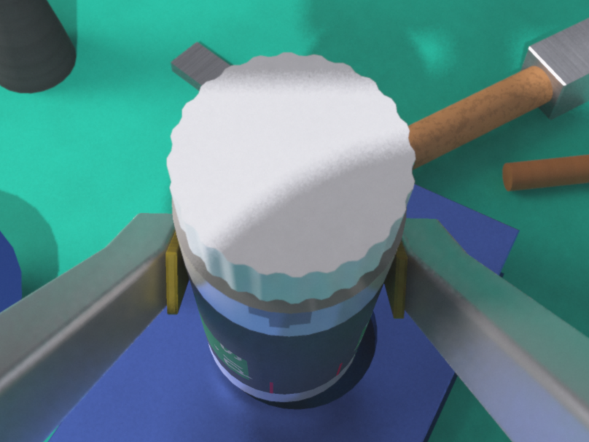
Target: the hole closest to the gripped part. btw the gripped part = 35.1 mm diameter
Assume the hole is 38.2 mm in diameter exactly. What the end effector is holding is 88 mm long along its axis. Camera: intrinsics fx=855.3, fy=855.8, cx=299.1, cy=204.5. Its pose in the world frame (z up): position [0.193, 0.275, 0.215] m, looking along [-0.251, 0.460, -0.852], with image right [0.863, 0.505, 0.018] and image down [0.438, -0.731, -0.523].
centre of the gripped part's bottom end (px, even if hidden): [283, 326]
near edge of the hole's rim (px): [294, 409]
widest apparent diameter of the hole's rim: 163 px
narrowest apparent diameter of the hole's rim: 150 px
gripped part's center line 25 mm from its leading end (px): [285, 294]
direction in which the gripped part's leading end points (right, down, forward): [-0.03, 0.39, 0.92]
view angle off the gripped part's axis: 15 degrees
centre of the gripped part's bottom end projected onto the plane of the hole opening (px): [283, 333]

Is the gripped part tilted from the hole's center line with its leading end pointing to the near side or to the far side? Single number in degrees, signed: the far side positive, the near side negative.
9

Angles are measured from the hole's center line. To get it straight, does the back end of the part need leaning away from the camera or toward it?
Away from the camera

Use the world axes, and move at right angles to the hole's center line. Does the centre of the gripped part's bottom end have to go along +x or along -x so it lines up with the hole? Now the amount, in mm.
2.1 mm +x

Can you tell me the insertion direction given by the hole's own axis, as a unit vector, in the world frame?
[0.00, 0.00, -1.00]

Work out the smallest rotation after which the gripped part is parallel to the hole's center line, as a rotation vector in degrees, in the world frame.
[-7, -5, 0]

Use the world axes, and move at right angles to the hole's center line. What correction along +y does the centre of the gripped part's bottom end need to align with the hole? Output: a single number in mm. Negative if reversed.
2.2

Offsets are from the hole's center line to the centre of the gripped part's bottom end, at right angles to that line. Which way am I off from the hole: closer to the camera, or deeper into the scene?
Closer to the camera.

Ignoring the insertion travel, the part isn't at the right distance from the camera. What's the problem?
It's too close to the camera.

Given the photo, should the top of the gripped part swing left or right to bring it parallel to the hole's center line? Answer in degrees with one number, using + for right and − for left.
-1
